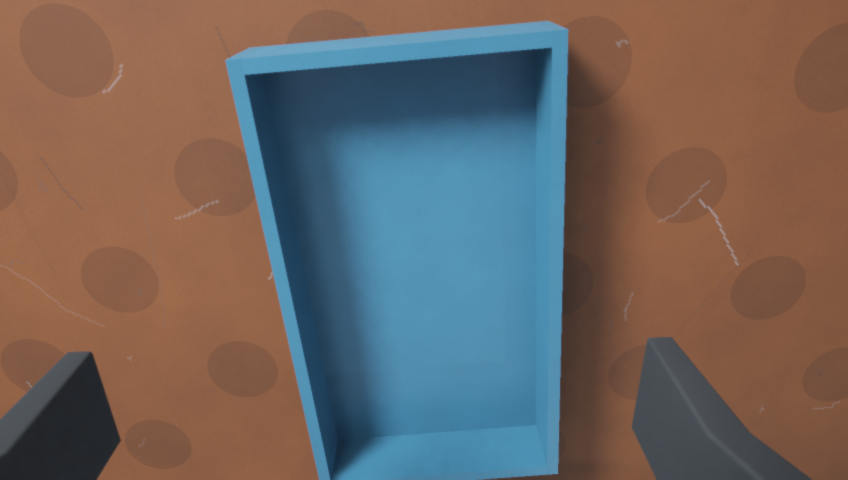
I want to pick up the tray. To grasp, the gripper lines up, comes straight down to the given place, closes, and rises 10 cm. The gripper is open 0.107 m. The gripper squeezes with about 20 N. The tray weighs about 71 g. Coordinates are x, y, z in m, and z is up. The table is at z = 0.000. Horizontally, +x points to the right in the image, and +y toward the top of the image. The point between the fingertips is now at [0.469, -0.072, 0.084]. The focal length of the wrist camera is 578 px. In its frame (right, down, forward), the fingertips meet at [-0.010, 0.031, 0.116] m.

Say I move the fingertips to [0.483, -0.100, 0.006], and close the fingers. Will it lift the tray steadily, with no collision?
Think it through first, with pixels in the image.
Open fingertips: [276, 307] and [586, 300]
Their height above the table: 0.006 m
Way in: clear.
The fingers overlap it by 0.018 m from their tips.
Width at the pads: 0.087 m
Once gripped, the pads press on it head-on.
Weight: about 71 g
Center of mass: [420, 278], 0.012 m horizontally from the middle of where it's gripped
The pads can hold that.
Answer: Yes
